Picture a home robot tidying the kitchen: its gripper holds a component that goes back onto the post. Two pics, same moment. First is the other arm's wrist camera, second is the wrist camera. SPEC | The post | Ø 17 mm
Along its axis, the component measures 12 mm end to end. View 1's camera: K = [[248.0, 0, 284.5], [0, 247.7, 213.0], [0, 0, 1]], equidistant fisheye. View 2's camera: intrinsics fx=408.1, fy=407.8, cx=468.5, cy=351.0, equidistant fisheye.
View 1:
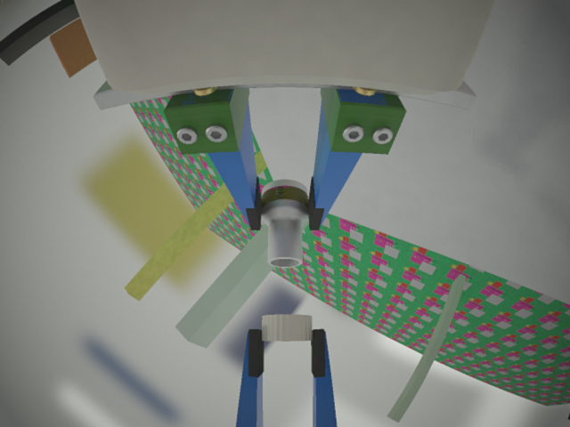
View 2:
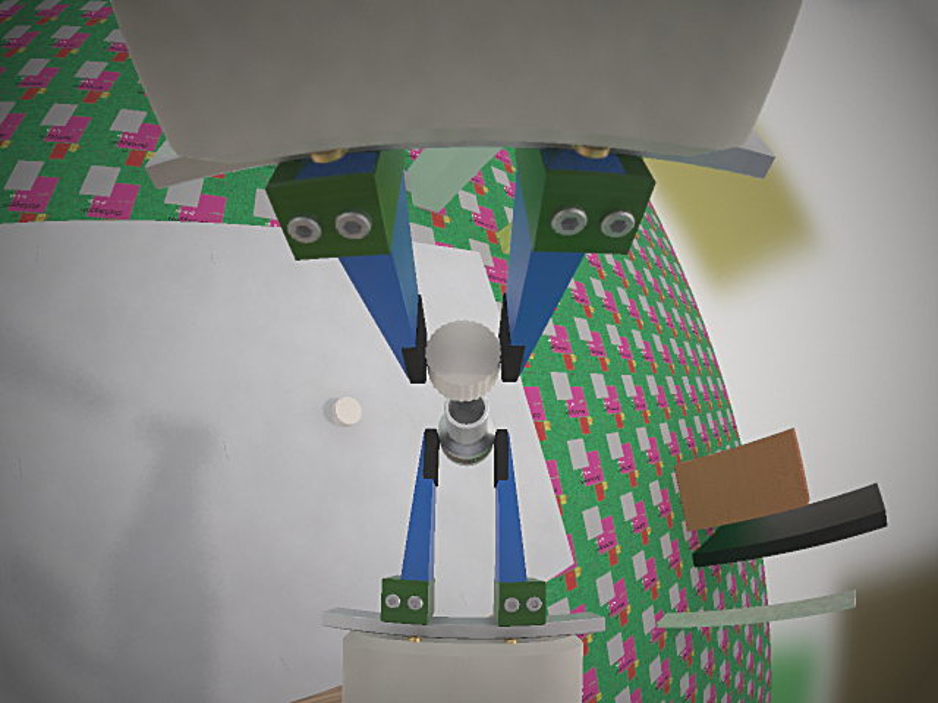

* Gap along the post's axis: 0.0257 m
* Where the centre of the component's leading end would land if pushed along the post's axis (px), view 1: [286, 264]
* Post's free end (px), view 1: [284, 263]
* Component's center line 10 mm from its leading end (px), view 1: [287, 337]
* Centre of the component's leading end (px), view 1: [287, 316]
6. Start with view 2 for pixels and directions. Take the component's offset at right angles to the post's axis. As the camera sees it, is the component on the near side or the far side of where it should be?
the far side
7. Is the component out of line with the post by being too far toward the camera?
No
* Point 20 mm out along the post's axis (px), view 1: [284, 304]
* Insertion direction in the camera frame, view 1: [0.00, -0.88, 0.47]
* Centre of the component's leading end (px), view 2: [463, 369]
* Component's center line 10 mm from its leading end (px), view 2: [463, 353]
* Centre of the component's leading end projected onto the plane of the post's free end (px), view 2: [464, 401]
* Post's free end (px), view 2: [466, 407]
